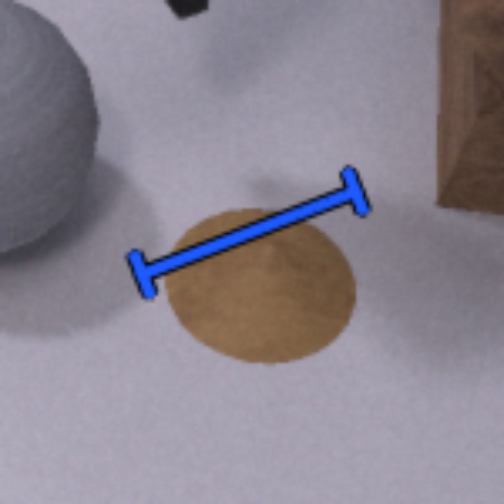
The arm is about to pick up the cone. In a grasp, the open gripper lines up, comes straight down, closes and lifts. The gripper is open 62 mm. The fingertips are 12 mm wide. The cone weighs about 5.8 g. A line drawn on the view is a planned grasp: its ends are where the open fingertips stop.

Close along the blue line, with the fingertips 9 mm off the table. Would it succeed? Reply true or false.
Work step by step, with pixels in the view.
Open fingertips: (142, 274) and (355, 191)
Way in: clear.
The fingers overlap it by 4 mm from their tips.
They meet a corner or a slope.
That's too steep for friction to hold.
Answer: false
